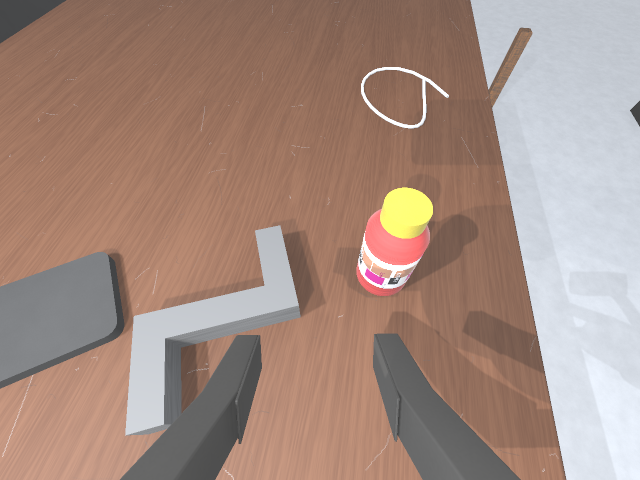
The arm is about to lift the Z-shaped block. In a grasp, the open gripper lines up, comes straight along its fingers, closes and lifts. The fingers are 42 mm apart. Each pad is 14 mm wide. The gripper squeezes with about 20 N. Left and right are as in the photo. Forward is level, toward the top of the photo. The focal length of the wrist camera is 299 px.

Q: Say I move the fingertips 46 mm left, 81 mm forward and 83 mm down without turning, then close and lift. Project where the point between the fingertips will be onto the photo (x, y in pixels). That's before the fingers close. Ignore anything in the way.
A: [257, 262]

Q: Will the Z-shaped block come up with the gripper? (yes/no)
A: no

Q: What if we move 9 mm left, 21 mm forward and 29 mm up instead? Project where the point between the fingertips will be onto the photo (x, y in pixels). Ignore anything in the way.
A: [291, 263]

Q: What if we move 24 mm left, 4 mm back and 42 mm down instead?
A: [267, 377]

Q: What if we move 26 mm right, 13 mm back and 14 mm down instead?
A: [384, 392]

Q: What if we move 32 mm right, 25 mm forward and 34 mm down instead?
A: [379, 315]

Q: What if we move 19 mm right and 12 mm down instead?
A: [364, 357]

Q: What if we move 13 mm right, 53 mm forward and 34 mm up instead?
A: [353, 183]

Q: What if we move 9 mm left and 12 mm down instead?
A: [294, 357]
